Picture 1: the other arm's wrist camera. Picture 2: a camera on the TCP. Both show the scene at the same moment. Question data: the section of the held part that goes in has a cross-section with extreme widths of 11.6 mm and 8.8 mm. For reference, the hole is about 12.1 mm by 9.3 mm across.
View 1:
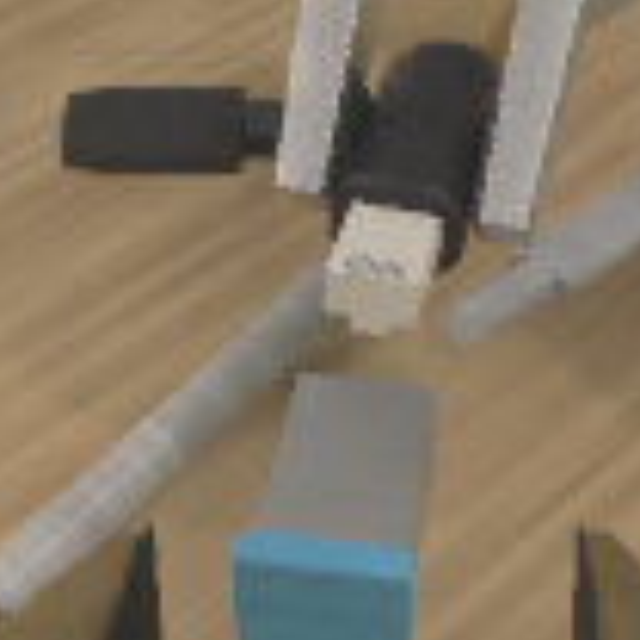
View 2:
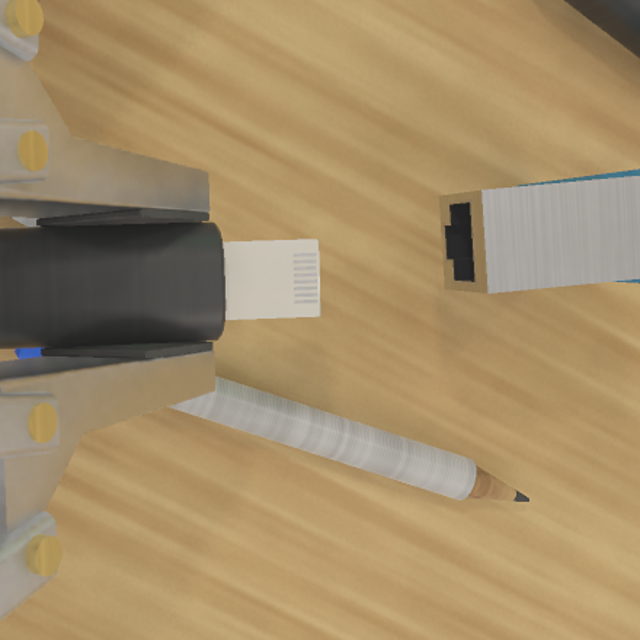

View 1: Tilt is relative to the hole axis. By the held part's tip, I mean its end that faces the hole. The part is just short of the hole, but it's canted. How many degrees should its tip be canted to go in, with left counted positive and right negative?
-3°

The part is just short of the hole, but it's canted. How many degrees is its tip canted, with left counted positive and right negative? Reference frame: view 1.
+3°

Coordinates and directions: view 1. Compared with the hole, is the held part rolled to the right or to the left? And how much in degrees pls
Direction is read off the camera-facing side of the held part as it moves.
2° right

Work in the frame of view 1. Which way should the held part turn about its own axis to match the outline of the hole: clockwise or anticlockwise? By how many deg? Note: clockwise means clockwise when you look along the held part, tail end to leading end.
2° clockwise

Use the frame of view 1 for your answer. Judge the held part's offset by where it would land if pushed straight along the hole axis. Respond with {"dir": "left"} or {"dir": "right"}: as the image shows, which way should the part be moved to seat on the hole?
{"dir": "right"}

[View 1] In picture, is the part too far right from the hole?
No
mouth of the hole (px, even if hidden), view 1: x=367, y=430
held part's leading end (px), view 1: x=370, y=299
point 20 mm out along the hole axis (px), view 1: x=393, y=321
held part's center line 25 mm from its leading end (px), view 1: x=411, y=187
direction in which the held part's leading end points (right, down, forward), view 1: [-0.17, 0.58, -0.79]
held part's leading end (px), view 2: x=313, y=277
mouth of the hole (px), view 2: x=462, y=242
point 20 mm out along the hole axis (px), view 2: x=335, y=254
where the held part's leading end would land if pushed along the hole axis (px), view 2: x=463, y=263
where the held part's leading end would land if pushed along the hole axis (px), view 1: x=338, y=426

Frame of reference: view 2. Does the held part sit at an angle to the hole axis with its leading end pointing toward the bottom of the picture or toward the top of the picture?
down

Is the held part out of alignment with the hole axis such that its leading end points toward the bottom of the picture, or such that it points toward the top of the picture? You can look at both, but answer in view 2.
down
